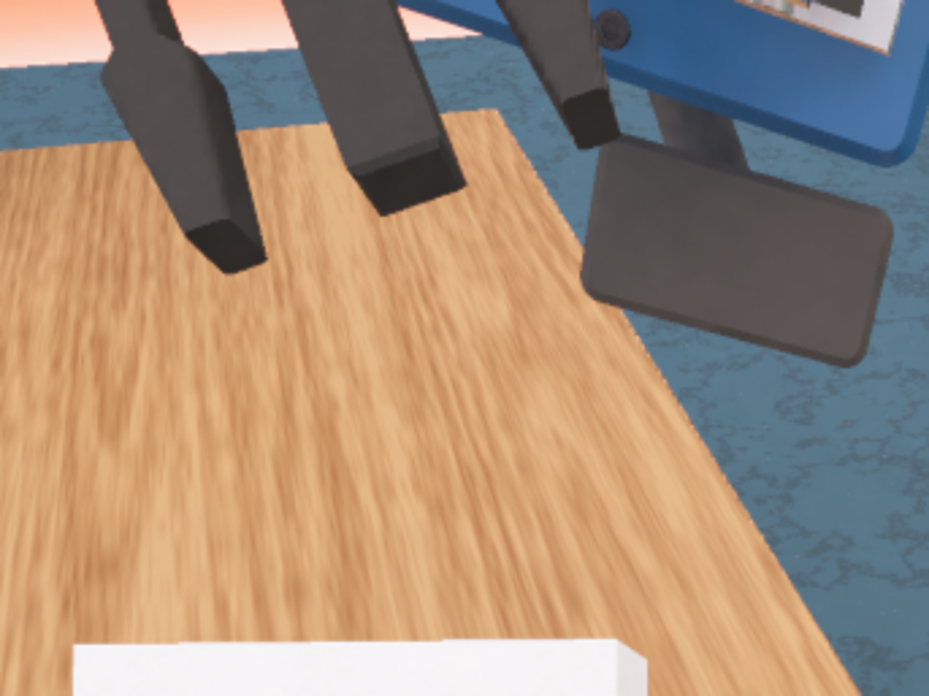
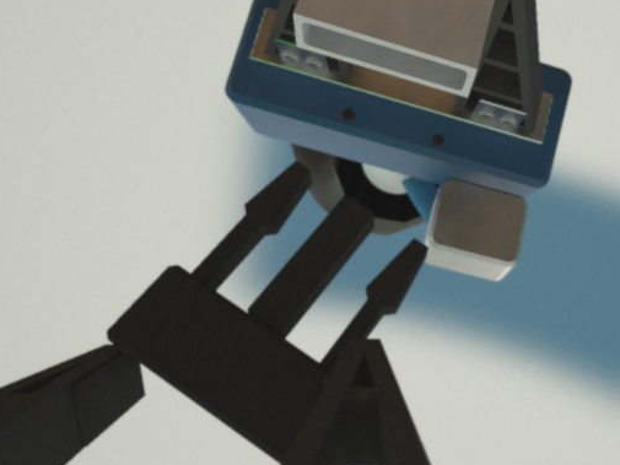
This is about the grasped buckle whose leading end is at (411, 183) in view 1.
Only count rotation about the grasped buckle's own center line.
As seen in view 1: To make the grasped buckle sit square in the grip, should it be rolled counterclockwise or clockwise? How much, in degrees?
clockwise, 12 degrees
